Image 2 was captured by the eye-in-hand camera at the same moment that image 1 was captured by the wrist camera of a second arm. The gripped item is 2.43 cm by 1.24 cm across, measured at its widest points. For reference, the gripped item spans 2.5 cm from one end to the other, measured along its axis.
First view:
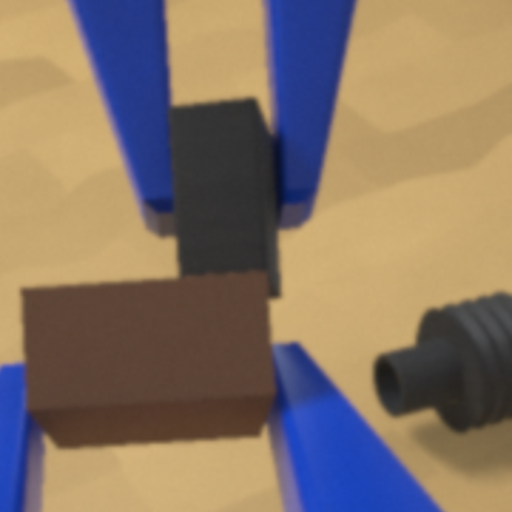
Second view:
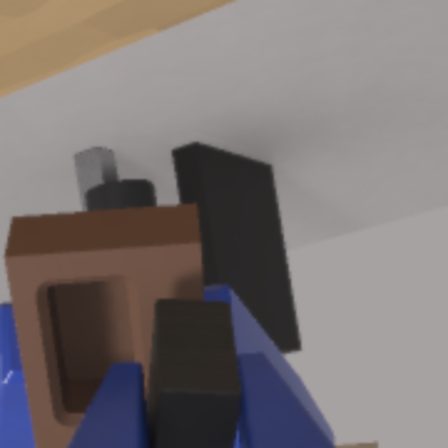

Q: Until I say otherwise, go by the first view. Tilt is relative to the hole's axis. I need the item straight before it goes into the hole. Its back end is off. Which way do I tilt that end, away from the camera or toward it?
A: Away from the camera.
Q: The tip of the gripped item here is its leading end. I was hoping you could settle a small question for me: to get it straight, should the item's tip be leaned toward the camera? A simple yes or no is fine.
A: Yes
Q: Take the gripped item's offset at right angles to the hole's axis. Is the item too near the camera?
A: Yes
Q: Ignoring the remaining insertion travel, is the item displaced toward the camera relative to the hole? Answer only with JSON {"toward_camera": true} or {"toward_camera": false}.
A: {"toward_camera": true}
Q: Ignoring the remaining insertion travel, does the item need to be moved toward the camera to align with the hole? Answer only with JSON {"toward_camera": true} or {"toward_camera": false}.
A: {"toward_camera": false}
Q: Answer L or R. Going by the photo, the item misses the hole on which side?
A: R
